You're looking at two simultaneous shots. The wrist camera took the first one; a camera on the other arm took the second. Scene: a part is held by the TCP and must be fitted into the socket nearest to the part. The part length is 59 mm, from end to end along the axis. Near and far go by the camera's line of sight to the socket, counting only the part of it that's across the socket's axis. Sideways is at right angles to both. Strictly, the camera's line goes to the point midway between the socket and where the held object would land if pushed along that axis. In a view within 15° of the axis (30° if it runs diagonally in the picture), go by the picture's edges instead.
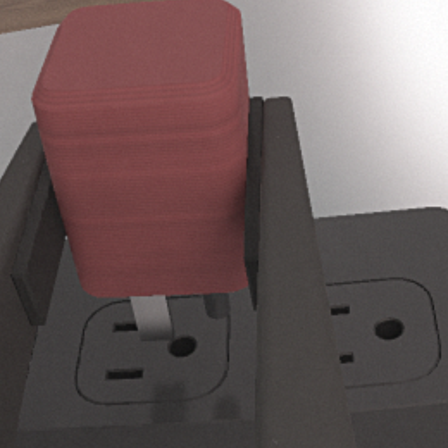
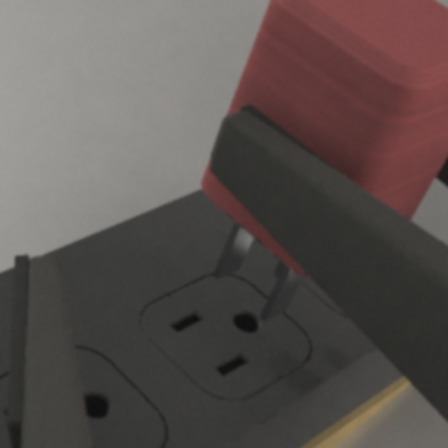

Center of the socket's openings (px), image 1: [152, 348]
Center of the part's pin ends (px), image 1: [187, 313]
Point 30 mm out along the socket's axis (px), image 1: [118, 234]
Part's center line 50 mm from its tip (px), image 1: [146, 91]
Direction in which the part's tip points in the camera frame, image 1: [0.04, 0.82, 0.57]
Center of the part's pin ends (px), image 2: [265, 285]
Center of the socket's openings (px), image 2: [226, 332]
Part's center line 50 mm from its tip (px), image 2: [370, 64]
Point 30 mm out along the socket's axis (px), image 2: [276, 217]
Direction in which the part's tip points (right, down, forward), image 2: [-0.24, 0.73, 0.65]
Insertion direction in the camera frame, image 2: [-0.20, 0.71, 0.67]
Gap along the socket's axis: 8.2 mm
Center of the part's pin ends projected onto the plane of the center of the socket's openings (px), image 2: [252, 314]
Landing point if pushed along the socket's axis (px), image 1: [195, 342]
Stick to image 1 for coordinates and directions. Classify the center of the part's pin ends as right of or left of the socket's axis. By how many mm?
Right, 8.4 mm
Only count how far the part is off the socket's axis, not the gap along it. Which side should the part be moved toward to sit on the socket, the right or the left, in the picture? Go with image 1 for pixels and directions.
left
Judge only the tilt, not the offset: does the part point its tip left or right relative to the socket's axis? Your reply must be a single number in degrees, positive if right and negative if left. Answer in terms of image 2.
-1
